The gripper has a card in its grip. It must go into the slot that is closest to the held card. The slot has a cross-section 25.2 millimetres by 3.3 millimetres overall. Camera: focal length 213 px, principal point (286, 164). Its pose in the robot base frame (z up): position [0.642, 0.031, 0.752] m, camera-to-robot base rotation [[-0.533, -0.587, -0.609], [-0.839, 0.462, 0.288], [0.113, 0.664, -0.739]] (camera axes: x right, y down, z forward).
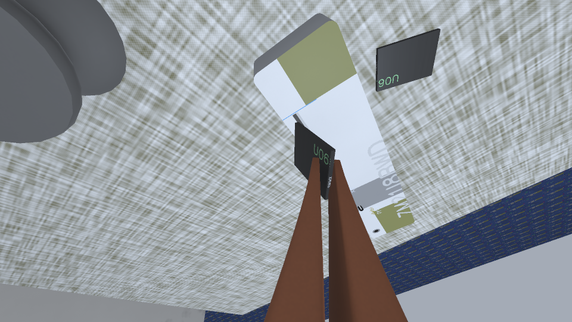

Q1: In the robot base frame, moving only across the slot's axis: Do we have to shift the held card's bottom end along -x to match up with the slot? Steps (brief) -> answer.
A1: Move right ≈ 7.4 mm, along [-0.28, -0.96, 0.00]
Move farther from the camera ≈ 0.3 mm, along [-0.96, 0.28, 0.00]
x: 7.4 × -0.28 + 0.3 × -0.96 = -2.4 mm
So: Yes

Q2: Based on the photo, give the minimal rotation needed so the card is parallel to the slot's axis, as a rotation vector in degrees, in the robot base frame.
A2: [-19, 1, 0]

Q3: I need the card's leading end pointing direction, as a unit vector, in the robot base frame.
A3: [0.01, 0.33, -0.94]

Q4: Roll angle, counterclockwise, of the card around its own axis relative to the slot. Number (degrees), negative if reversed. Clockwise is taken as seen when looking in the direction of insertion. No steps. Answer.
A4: -35

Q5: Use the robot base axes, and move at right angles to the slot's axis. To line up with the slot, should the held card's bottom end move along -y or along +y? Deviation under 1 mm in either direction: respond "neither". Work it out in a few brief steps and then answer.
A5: Move right ≈ 7.4 mm, along [-0.28, -0.96, 0.00]
Move farther from the camera ≈ 0.3 mm, along [-0.96, 0.28, 0.00]
y: 7.4 × -0.96 + 0.3 × 0.28 = -7.0 mm
So: -y

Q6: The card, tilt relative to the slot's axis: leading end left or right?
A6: Left

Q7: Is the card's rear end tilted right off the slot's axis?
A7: Yes

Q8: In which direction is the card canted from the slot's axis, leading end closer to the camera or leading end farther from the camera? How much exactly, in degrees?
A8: 5° farther

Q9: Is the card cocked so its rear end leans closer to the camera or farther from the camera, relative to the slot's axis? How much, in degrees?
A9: 5° closer

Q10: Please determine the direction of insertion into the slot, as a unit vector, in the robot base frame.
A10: [0.00, 0.00, -1.00]
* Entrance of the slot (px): (306, 130)
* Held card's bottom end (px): (296, 144)
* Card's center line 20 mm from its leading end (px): (315, 162)
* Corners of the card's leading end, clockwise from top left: (294, 122), (298, 121), (297, 163), (294, 164)
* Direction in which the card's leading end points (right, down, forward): [-0.39, -0.48, 0.79]
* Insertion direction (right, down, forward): [-0.11, -0.66, 0.74]
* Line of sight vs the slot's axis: 35°
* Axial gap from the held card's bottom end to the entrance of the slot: 9.5 mm
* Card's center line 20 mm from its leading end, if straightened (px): (302, 170)
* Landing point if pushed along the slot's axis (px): (293, 134)
